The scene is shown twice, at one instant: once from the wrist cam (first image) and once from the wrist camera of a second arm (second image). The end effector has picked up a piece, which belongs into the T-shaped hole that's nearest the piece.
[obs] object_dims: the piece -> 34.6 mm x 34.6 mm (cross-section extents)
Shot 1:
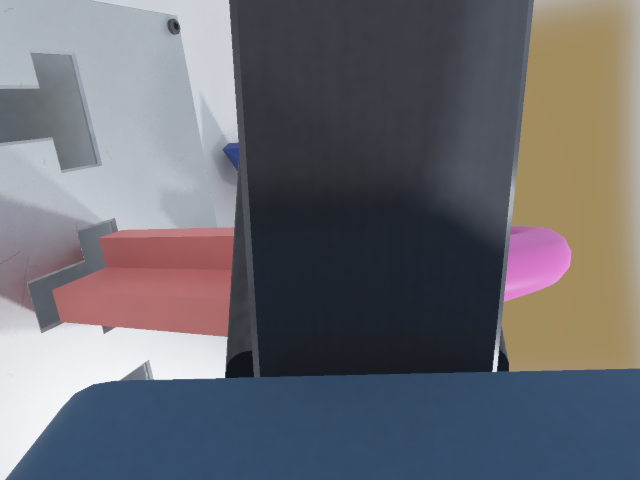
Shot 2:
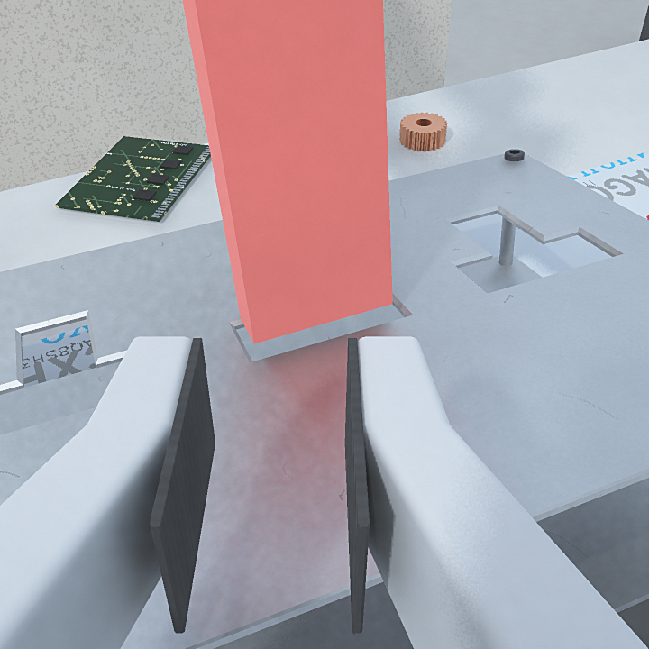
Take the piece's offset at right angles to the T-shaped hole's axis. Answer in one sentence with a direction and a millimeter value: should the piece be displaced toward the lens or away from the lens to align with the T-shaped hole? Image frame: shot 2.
It should be displaced 2.2 mm away from the lens.
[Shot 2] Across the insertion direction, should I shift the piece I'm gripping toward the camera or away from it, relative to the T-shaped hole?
I should shift it away from the camera.
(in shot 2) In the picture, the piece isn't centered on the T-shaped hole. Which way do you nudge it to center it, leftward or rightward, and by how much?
Rightward, 0.7 mm
